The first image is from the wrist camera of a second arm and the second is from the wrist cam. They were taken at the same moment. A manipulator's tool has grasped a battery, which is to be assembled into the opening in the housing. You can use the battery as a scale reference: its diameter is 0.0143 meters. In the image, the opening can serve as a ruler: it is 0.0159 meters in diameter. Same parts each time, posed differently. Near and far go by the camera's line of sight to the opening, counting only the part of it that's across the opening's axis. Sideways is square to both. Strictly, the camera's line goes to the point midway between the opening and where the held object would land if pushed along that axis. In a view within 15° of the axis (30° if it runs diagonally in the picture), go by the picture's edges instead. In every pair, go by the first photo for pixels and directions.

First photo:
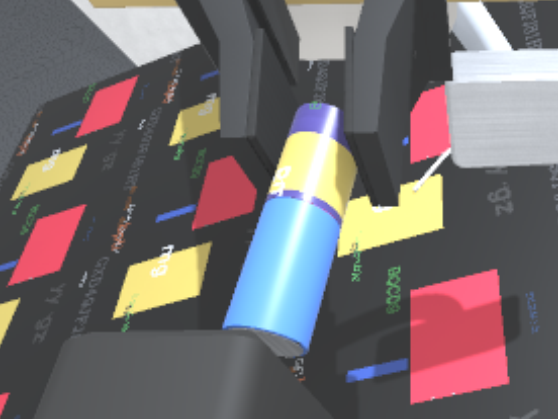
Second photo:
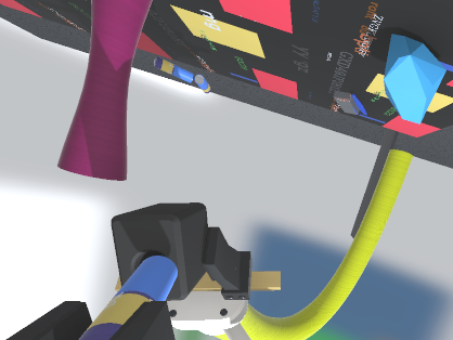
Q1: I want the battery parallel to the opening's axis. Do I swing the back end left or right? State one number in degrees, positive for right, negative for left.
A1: -5
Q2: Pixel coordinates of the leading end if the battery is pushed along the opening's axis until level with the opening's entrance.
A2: [259, 372]

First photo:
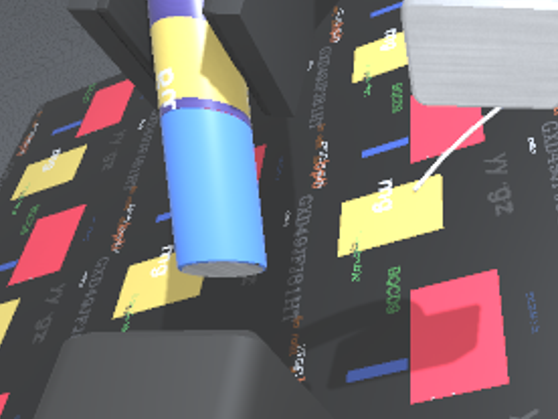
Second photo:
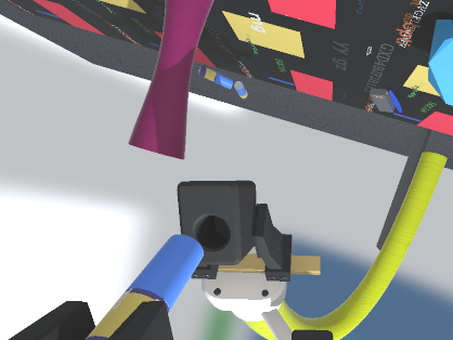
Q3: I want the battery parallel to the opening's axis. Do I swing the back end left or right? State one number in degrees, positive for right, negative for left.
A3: 17
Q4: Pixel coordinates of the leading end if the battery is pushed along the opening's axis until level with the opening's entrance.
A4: [199, 365]
